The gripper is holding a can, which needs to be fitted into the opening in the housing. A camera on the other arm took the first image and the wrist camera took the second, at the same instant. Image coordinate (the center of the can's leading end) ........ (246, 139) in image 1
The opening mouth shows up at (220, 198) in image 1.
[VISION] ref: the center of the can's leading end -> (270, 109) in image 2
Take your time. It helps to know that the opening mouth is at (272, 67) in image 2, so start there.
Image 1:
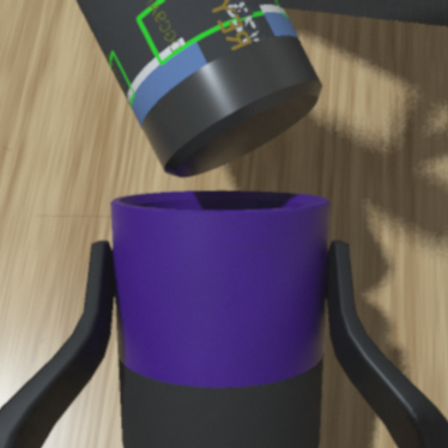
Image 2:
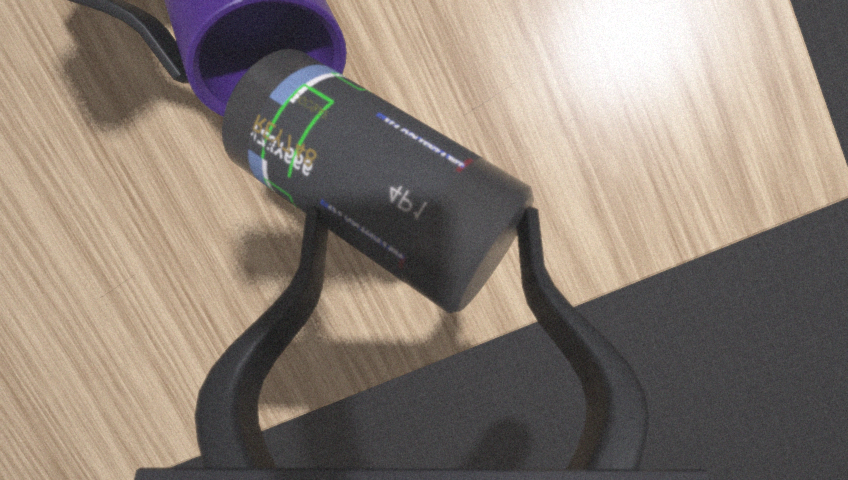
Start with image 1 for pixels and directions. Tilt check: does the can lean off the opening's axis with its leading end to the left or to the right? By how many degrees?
27 degrees right
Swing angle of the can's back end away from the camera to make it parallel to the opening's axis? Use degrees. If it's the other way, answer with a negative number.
-13
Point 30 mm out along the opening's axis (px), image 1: (220, 59)
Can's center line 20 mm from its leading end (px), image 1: (205, 59)
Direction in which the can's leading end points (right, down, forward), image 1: [0.46, 0.89, 0.02]
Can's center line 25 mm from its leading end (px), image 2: (332, 149)
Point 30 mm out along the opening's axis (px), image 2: (300, 137)
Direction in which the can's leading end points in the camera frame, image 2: [-0.81, -0.54, 0.25]
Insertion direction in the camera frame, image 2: [-0.40, -0.82, 0.41]
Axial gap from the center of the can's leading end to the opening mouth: 13.3 mm
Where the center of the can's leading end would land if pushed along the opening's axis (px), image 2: (259, 79)
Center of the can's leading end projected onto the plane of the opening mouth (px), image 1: (246, 198)
